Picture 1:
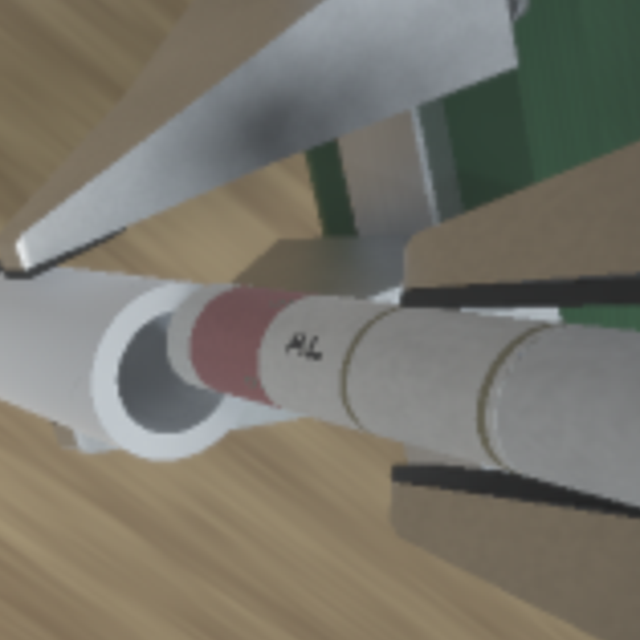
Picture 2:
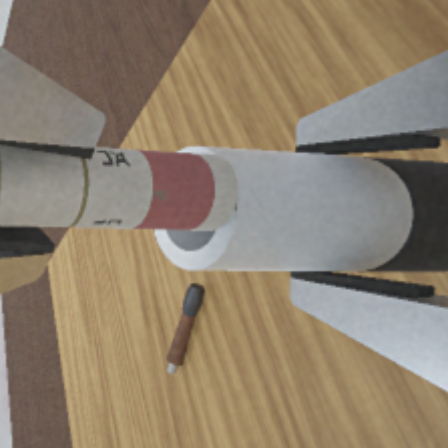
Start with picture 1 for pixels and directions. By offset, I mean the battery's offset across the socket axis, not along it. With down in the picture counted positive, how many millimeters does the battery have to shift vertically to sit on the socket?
4.4 mm
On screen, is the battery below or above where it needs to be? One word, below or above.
above
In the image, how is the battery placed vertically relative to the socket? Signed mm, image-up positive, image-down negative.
+4.4 mm
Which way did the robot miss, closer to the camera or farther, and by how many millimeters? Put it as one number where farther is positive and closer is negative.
+2.5 mm
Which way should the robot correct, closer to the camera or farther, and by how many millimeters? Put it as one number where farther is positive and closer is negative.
-2.5 mm
